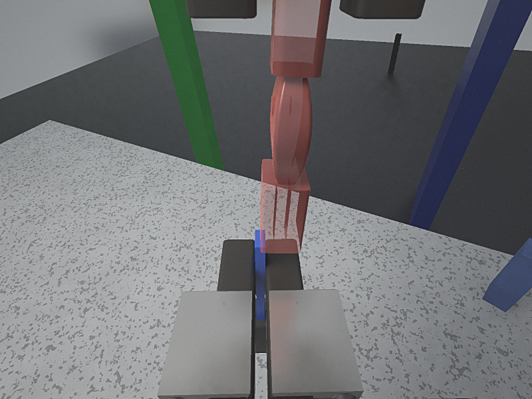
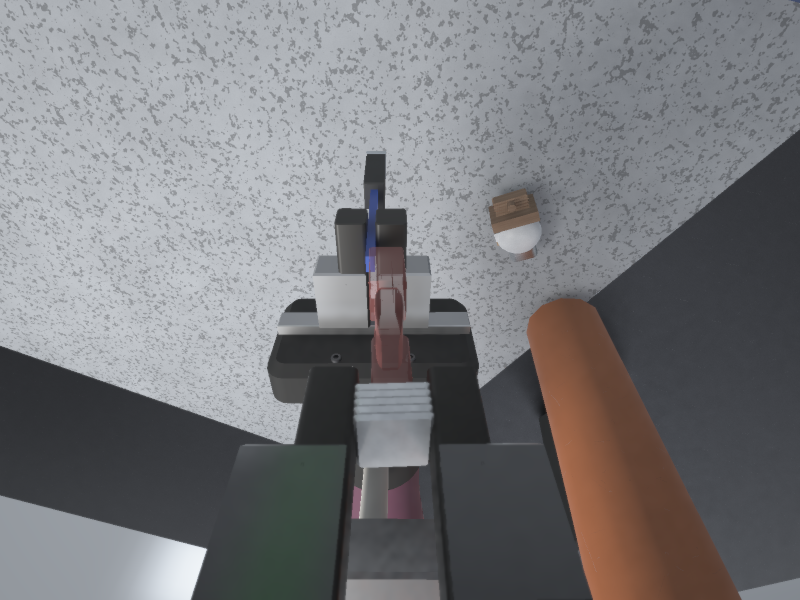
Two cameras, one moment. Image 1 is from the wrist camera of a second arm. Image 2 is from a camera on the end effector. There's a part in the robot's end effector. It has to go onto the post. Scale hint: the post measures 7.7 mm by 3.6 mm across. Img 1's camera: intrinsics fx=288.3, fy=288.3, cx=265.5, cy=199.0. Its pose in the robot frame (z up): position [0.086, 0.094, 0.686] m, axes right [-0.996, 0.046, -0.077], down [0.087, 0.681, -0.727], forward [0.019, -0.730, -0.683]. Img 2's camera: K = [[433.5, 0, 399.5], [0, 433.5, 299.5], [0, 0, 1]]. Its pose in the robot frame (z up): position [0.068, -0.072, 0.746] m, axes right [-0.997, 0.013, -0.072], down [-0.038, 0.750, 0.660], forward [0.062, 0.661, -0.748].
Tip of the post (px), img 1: (260, 238)
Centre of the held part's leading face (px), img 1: (279, 235)
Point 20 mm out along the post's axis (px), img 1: (259, 195)
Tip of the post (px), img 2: (370, 264)
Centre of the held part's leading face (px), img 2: (386, 265)
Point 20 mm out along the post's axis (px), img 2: (368, 297)
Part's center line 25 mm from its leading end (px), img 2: (388, 302)
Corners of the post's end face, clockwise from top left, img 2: (365, 256), (374, 256), (375, 271), (366, 271)
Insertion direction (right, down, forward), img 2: [-0.01, -0.67, 0.74]
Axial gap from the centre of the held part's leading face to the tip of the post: 1.3 mm
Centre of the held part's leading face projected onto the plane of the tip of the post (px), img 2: (386, 263)
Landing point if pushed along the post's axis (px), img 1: (278, 237)
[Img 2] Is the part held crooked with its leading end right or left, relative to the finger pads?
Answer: Left
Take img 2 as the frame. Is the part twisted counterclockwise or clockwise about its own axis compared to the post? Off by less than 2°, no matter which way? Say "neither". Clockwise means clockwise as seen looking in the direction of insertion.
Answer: neither
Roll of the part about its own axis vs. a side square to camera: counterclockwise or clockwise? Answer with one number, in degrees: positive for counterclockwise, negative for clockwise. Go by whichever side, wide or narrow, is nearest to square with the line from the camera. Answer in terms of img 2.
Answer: -2
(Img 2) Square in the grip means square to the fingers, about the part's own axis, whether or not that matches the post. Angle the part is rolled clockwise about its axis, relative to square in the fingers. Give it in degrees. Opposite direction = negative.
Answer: 0
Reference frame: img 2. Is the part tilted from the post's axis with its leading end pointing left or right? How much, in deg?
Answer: 1° left
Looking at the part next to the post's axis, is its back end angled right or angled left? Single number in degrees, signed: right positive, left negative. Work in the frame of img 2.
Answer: 1
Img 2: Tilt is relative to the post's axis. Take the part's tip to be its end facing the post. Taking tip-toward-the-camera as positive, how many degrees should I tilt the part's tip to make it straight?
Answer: 7 degrees
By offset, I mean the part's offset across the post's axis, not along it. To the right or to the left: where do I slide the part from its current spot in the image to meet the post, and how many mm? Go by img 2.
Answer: To the left, 6.4 mm
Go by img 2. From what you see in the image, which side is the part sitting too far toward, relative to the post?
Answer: The right
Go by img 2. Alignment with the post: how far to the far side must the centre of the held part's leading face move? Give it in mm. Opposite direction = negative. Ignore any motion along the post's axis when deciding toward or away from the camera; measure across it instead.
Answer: 0.5
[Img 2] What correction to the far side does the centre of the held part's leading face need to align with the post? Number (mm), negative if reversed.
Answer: 0.5
